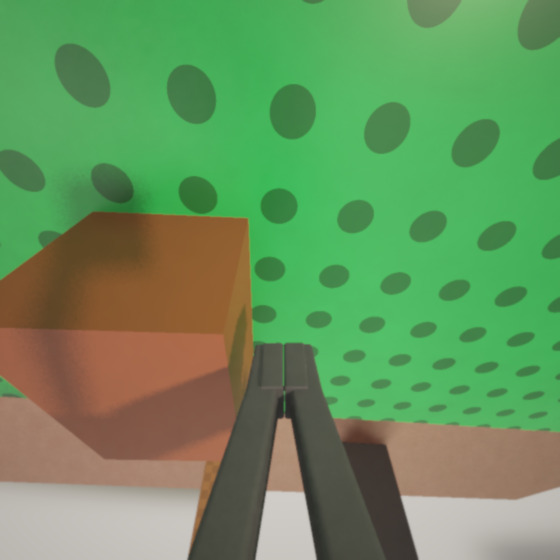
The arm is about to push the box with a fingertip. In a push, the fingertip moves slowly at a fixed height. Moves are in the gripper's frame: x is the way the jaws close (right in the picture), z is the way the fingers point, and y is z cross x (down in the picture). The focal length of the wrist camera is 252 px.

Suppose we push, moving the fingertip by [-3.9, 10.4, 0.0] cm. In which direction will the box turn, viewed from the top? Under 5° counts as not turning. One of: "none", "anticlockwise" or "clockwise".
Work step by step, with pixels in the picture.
The push goes from [283, 360] to [229, 444].
In the picture, it goes mostly down.
The center of mass is at [172, 344]. Projected to the push's height, it's at [147, 409].
The push's line passes right of the center of mass.
Pushing down, right of the center of mass, turns it clockwise.
Answer: clockwise
